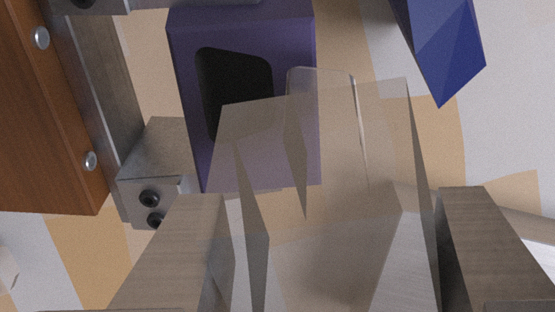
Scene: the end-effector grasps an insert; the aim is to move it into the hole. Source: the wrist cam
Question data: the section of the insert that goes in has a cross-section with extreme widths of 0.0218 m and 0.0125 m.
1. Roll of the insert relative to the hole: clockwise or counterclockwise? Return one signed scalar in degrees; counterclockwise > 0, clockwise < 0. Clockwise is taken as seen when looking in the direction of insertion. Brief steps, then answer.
Across its tip, its midline runs from (302, 105) to (353, 97)
Matched to the hole, that would run from (301, 101) to (353, 100)
So it's rolled about 9° counterclockwise
So: 9

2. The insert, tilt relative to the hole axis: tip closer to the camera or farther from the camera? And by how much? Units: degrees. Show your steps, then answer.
If it were straight, the insert would be seen about 34° from end-on
It's seen about 35° from end-on
Its back end leans 35 - 34 = 1° farther from the camera, so its tip points closer to the camera
So: closer, 1 deg

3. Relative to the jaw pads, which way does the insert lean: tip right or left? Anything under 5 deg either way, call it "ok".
ok

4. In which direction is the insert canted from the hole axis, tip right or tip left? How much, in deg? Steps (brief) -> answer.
Tip at (327, 101)
30 mm back along its center line: (330, 205)
If it were straight, that would be at (346, 202)
The difference has a component of 16.0 px left
At about 6.05 px/mm, that's 16.0 / 6.05 = 2.6 mm
Its back end leans asin(2.6 / 30) = 5° that way, so its tip points right
So: right, 5 deg

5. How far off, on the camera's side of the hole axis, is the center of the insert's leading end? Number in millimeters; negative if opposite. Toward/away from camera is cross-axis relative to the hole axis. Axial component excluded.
1.0

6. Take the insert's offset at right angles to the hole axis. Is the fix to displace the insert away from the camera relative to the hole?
Yes
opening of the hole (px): (238, 96)
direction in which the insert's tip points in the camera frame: [0.00, -0.66, 0.75]
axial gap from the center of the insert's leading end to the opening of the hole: 5.7 mm
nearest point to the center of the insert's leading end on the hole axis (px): (237, 112)
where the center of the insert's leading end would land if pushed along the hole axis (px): (324, 85)
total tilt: 5 deg
